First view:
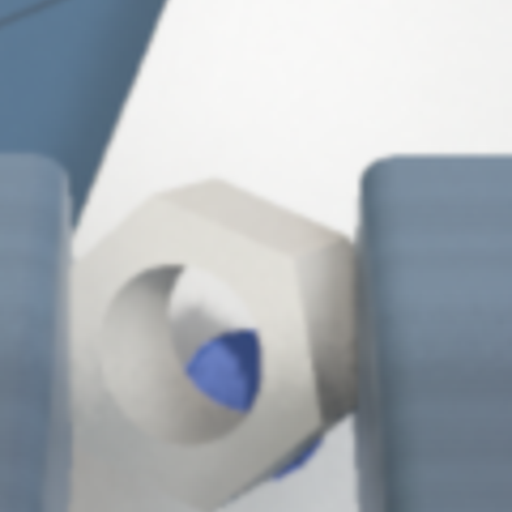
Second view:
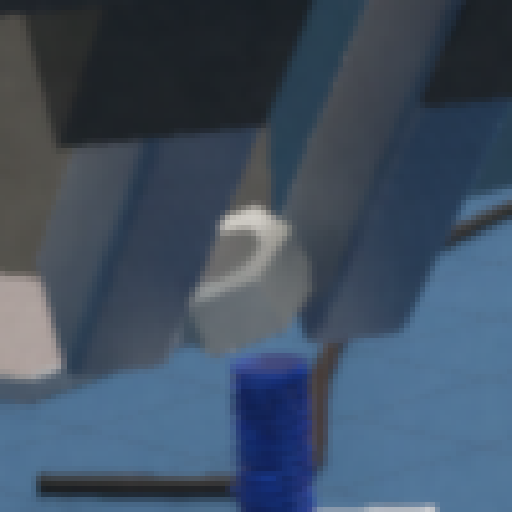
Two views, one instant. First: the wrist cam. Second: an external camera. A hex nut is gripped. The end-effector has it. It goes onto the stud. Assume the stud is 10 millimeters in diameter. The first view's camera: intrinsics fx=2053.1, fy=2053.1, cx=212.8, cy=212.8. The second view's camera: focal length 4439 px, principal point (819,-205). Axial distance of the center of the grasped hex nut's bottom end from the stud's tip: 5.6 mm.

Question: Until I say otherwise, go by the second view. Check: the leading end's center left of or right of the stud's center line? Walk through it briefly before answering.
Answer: Leading end at (249,309), stud at (269,362)
Gap along the axis ≈ 5.6 mm
Pushed straight on, it lands at (251,355)
Its miss has a component of 17.3 px left
Scale that way ≈ 8.35 px/mm
Offset = 17.3 / 8.35 = 2.1 mm
Final answer: left
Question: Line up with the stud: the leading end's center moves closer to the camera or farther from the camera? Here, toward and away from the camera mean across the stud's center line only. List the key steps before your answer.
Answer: Leading end at (249,309), stud at (269,362)
Gap along the axis ≈ 5.6 mm
Pushed straight on, it lands at (251,355)
Its miss has a component of 8.8 px farther from the camera
Scale that way ≈ 1.99 px/mm
Offset = 8.8 / 1.99 = 4.4 mm
Final answer: closer
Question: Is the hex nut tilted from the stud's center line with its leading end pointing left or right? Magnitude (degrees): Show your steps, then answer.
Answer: Leading end at (249,309)
10 mm back along its center line: (215,246)
If it were straight, that would be at (245,228)
The difference has a component of 31.2 px left
At about 8.38 px/mm, that's 31.2 / 8.38 = 3.7 mm
Its tail end leans asin(3.7 / 10) = 22° that way, so its leading end points right
Final answer: 22° right
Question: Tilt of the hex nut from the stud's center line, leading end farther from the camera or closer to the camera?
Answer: farther
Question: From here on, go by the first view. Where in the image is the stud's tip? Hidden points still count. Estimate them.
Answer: (254,405)
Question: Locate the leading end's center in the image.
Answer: (245,327)
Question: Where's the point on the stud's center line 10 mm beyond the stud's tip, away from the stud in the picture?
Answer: (258,411)
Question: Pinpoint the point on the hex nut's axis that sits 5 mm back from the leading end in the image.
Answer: (207,343)
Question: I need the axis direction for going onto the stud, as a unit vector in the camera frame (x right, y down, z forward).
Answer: [0.00, 0.06, 1.00]
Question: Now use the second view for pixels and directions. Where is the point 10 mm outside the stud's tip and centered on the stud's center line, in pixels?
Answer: (265,281)
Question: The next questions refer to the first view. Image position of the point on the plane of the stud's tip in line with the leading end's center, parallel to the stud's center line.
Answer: (244,327)
